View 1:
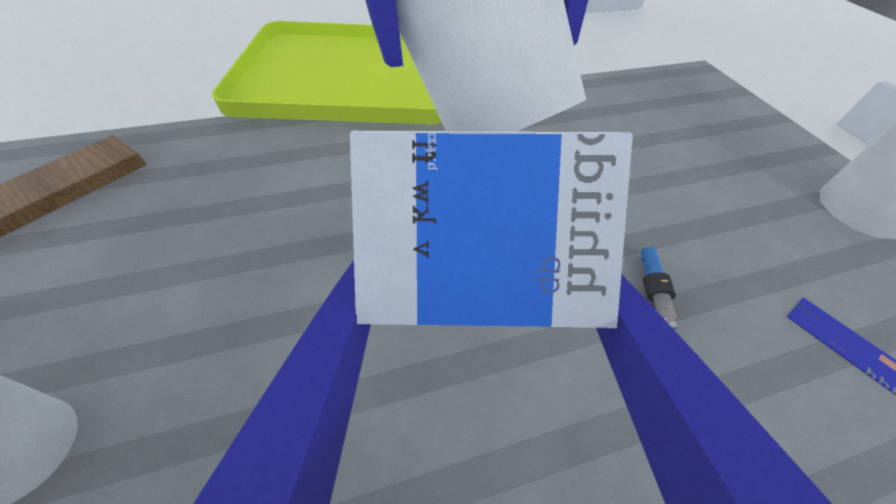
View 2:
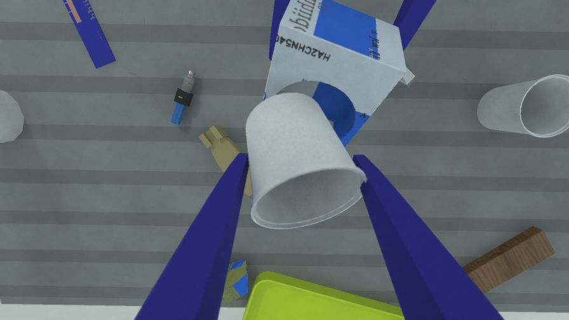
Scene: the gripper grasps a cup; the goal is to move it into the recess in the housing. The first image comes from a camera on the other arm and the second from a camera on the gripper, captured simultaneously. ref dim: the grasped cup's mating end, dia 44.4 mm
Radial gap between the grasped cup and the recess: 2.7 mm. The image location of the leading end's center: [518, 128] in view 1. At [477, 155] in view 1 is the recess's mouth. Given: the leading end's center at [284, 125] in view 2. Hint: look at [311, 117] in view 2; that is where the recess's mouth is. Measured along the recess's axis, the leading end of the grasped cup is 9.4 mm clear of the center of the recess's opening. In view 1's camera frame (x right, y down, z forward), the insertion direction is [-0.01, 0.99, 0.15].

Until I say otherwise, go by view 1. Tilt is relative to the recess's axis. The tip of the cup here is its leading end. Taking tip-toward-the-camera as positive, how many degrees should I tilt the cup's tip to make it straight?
11 degrees
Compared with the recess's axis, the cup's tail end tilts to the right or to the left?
Left
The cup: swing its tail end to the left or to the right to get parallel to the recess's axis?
Right
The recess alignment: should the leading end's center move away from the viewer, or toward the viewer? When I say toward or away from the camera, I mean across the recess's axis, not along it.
Toward
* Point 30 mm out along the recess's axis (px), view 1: [479, 58]
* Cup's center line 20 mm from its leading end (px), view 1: [497, 67]
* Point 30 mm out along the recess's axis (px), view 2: [304, 158]
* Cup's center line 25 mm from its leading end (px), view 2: [295, 159]
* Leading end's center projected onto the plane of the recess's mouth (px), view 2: [287, 114]
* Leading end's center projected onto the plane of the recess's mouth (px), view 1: [517, 157]
